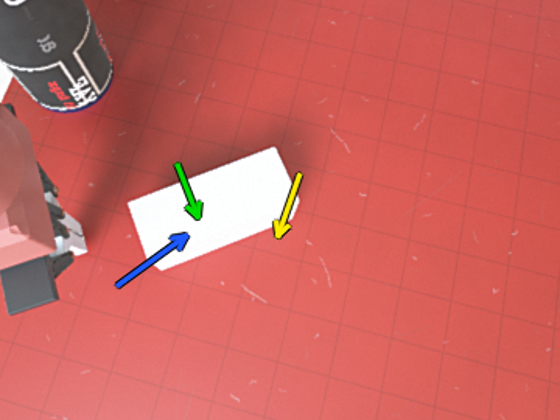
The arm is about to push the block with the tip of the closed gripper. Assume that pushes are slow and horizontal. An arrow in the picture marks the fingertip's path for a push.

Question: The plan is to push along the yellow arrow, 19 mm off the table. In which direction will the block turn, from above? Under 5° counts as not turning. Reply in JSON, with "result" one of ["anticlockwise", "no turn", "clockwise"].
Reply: {"result": "clockwise"}
